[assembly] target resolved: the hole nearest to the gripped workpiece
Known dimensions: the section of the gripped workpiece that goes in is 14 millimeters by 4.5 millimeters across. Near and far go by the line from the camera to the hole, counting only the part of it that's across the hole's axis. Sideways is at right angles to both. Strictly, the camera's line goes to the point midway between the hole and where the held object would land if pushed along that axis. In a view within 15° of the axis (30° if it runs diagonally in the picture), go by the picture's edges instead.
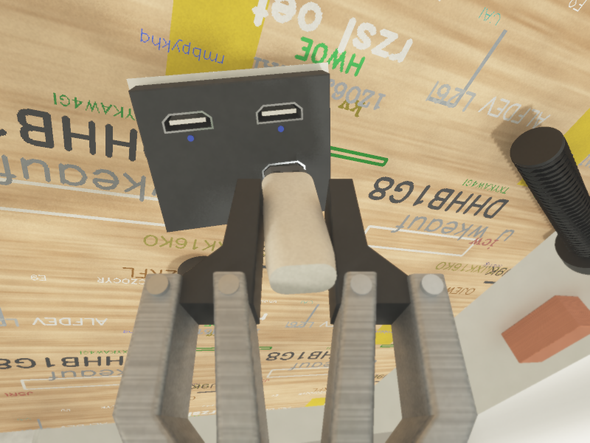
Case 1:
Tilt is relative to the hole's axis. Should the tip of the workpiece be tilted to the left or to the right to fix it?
The tip should be tilted to the left.
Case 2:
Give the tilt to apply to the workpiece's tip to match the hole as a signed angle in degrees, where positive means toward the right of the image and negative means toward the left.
-6°
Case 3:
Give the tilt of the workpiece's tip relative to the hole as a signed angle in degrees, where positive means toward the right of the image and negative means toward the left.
+6°
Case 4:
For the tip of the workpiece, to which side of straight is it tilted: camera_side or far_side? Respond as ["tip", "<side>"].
["tip", "camera_side"]
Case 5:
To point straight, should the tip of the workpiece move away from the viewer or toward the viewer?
away
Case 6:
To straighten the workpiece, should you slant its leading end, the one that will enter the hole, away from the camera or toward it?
away
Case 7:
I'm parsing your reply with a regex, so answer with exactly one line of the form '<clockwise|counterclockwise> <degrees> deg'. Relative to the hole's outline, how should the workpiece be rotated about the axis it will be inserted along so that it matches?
counterclockwise 3 deg
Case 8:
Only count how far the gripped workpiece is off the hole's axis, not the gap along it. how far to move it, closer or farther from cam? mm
farther, 1.9 mm
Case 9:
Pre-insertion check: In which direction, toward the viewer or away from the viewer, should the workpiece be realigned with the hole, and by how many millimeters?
Away from the viewer, 1.9 mm
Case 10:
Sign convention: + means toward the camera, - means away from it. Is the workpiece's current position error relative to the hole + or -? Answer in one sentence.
The error is +.
